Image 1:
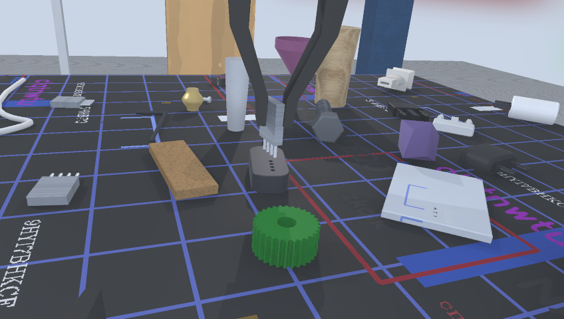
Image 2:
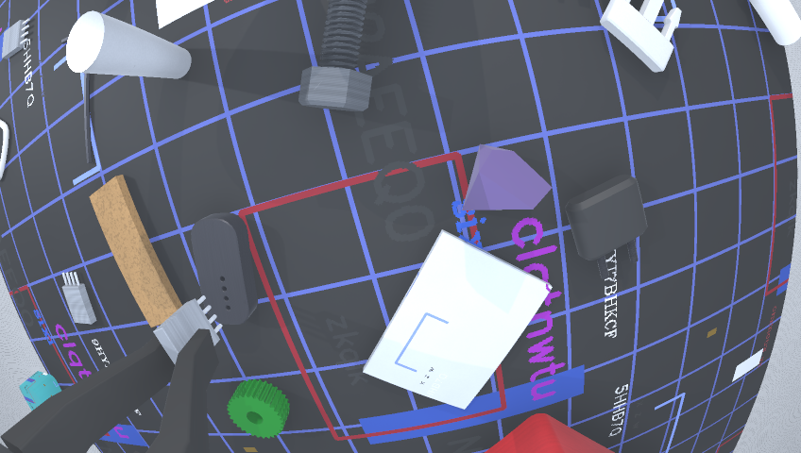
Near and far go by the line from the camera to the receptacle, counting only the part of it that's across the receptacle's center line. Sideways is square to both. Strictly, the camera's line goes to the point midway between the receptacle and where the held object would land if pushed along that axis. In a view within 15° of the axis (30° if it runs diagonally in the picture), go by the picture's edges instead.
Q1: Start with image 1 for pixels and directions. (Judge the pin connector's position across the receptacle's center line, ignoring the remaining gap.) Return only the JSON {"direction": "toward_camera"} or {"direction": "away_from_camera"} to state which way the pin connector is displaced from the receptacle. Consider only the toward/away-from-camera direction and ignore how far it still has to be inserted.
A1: {"direction": "toward_camera"}
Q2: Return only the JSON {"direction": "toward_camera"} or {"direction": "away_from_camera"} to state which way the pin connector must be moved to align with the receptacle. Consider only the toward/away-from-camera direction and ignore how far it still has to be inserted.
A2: {"direction": "away_from_camera"}
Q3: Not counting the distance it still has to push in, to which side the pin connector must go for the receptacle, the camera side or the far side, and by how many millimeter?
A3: To the far side, 4.6 mm.
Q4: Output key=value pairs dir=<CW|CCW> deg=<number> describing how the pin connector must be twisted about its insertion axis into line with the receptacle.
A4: dir=CW deg=22
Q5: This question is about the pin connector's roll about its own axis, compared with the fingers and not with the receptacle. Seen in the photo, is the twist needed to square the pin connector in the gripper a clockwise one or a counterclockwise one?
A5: It's a clockwise twist.
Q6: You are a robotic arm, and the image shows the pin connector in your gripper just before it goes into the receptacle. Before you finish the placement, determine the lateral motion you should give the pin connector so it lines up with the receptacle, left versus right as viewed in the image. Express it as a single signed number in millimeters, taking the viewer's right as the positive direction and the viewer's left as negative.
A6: +2.2 mm
